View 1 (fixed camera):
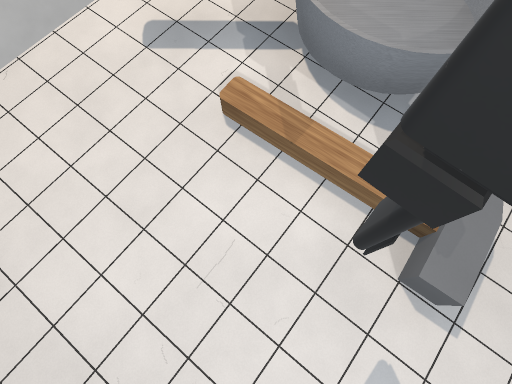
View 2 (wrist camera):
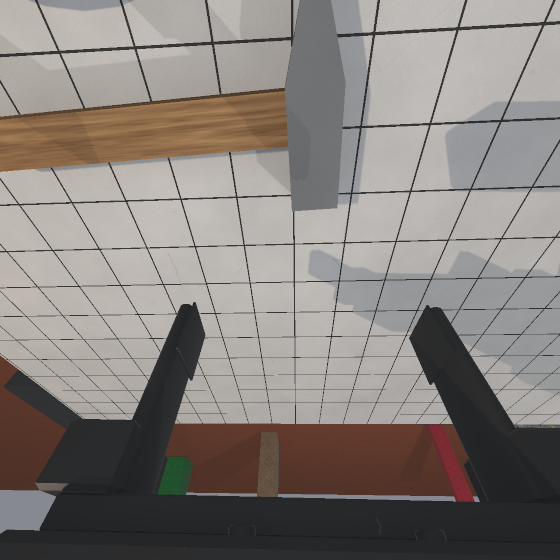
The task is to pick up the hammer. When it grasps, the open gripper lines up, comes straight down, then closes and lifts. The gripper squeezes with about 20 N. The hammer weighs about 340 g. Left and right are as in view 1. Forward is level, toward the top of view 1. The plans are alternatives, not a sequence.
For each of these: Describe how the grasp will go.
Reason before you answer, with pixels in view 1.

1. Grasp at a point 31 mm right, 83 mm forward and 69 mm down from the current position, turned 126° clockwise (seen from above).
Open fingertips: [360, 180] and [491, 151]
Their height above the table: 12 mm
Way in: a finger hits the hammer at [368, 189].
Answer: A finger hits the hammer on the way in.

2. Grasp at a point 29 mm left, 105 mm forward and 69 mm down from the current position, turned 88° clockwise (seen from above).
Open fingertips: [284, 182] and [361, 91]
Their height above the table: 12 mm
Way in: a finger hits the pan at [370, 40].
Answer: A finger hits the pan on the way in.

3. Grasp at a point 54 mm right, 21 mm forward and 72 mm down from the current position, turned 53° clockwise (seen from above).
Open fingertips: [509, 362] and [475, 198]
Their height above the table: 9 mm
Way in: a finger hits the hammer at [474, 189].
Answer: A finger hits the hammer on the way in.
